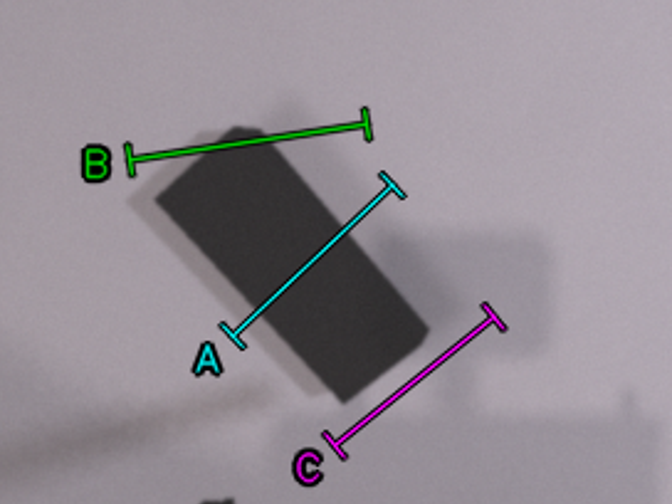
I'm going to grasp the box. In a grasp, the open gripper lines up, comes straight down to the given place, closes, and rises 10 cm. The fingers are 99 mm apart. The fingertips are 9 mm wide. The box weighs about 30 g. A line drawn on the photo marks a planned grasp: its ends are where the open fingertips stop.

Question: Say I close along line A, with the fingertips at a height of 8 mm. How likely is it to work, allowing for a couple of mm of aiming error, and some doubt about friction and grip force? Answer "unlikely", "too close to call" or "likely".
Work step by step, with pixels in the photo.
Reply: Open fingertips: (232, 336) and (392, 185)
Way in: clear.
The fingers overlap it by 17 mm from their tips.
Width at the pads: 44 mm
Once gripped, the pads press on it head-on.
Weight: about 30 g
Center of mass: (302, 269), 1 mm horizontally from the middle of where it's gripped
The pads can hold that.
Answer: likely
